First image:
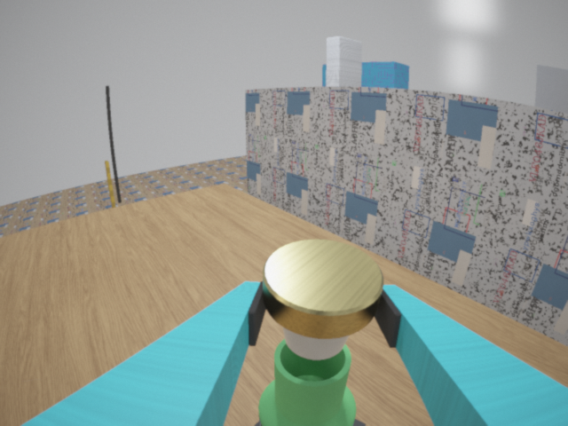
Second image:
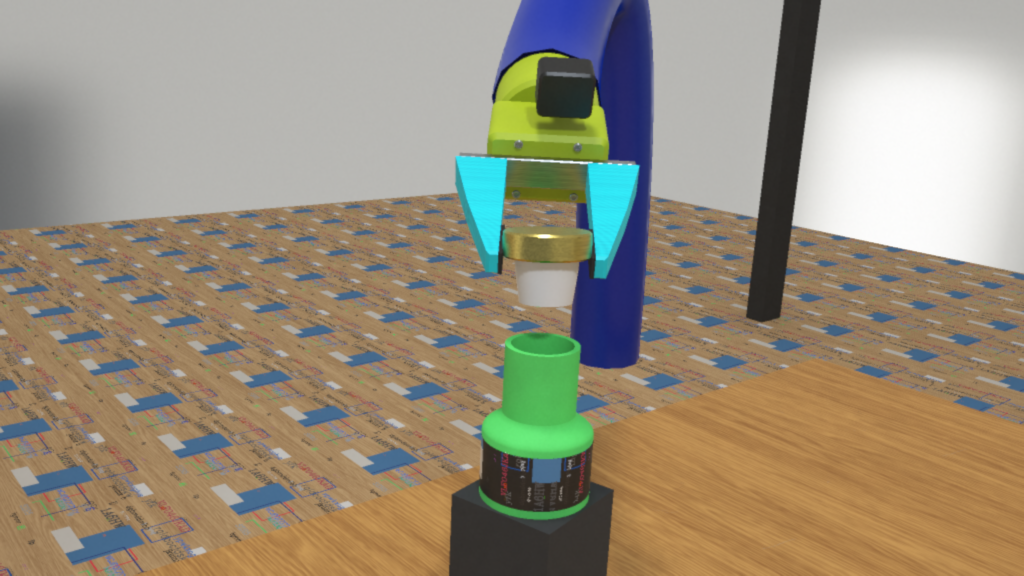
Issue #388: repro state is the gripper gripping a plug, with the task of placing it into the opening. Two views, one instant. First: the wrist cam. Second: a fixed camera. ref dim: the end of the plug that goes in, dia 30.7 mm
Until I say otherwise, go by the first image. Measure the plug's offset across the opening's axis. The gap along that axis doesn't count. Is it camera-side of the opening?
Yes.

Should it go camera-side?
No.

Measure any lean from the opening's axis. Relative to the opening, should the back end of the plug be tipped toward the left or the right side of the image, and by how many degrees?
Toward the left side, 2.0 degrees

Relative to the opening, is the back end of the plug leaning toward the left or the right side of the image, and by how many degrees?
Toward the right side, 2.0 degrees

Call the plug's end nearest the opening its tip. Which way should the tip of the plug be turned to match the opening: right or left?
Right

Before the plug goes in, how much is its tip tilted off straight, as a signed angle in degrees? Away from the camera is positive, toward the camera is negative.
+5.4°

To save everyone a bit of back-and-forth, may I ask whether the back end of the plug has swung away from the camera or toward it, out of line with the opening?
Toward

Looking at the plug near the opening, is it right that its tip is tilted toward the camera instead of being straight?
No
